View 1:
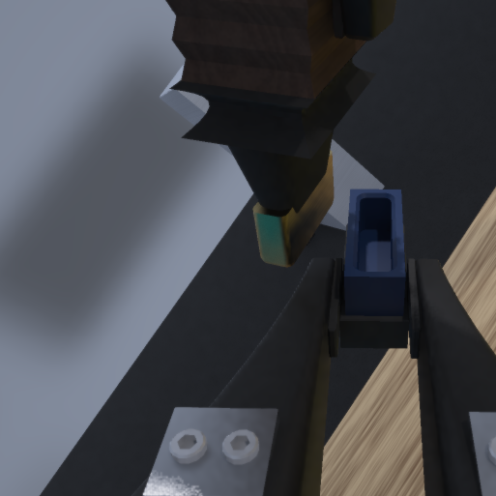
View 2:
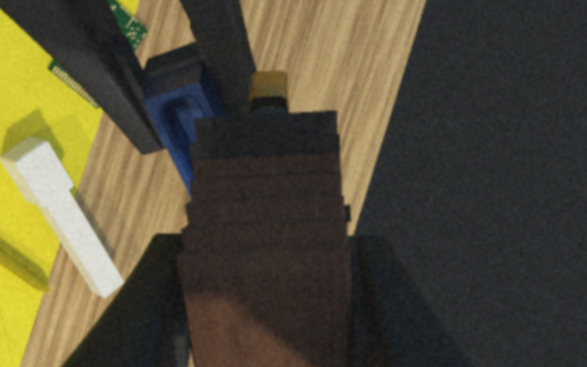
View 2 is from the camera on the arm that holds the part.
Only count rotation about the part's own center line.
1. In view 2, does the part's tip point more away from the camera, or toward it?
Away

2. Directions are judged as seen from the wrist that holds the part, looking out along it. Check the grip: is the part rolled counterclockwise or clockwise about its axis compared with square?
Counterclockwise
